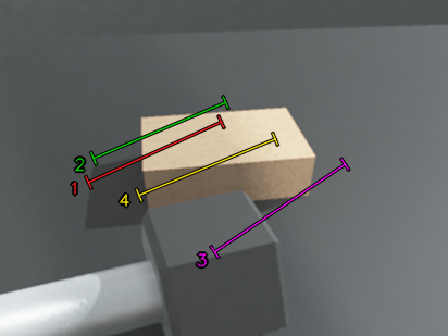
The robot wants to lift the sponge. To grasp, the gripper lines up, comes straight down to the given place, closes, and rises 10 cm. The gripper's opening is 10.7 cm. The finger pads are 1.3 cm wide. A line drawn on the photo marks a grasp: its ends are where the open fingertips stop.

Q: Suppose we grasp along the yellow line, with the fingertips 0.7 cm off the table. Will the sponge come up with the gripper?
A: No.
